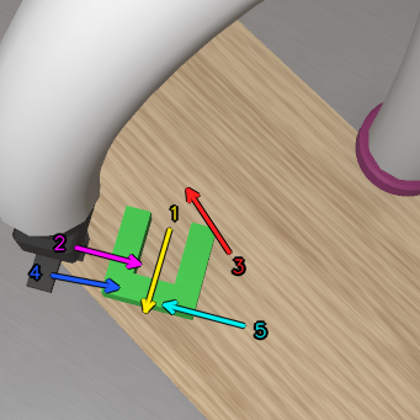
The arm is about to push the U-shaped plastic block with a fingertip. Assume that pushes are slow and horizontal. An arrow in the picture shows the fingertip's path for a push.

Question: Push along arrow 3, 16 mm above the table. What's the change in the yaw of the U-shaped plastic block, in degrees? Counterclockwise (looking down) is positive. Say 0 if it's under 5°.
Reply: 30
